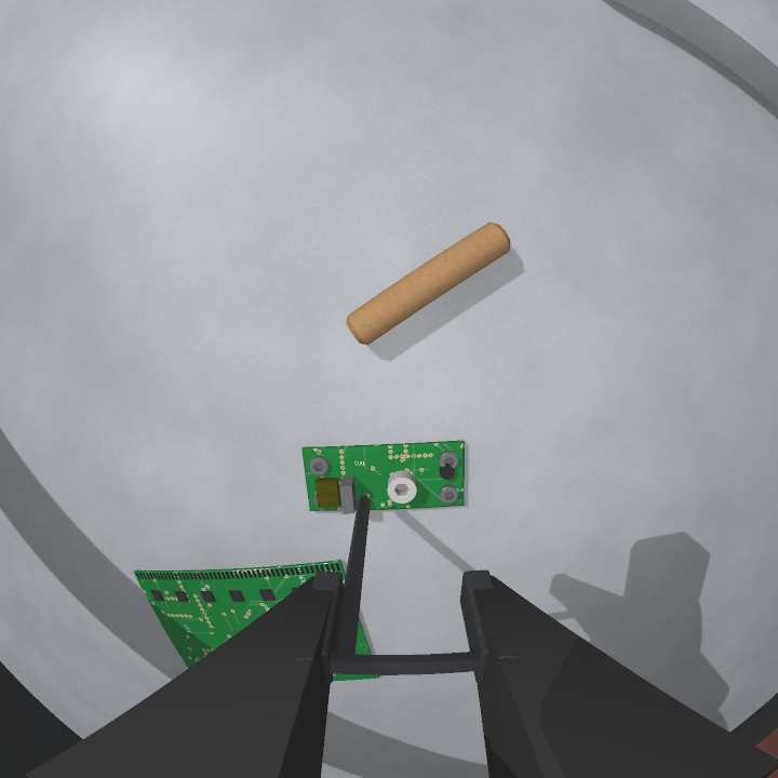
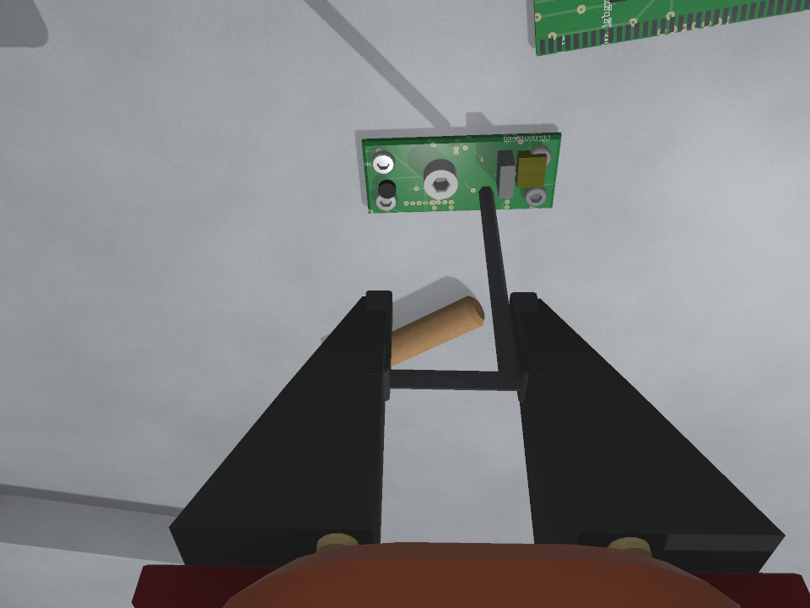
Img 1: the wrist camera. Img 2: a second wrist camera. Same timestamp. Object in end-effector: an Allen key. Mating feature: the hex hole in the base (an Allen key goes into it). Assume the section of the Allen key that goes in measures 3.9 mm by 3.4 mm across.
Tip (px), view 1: (364, 500)
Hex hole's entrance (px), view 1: (402, 490)
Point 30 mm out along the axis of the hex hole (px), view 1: (403, 540)
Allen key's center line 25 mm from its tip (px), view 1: (358, 544)
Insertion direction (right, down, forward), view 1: [0.00, -0.20, 0.98]
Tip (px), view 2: (485, 191)
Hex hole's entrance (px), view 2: (440, 184)
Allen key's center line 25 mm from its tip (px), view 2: (493, 250)
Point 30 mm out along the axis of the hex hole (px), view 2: (444, 254)
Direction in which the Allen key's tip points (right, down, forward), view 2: [0.02, -0.68, 0.73]
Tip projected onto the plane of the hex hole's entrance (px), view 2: (484, 181)
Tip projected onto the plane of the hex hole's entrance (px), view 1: (365, 494)
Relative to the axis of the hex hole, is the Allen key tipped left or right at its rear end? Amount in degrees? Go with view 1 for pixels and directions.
1 degree right
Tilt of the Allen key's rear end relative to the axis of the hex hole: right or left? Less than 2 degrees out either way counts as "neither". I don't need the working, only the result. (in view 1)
neither
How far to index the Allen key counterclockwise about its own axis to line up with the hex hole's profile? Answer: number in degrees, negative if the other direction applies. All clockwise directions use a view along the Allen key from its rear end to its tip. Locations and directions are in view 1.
3
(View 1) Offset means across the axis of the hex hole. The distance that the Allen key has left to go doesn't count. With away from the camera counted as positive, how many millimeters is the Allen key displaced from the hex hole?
2.0 mm
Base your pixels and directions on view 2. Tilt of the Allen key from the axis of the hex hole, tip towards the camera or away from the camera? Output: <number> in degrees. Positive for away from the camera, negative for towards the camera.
0
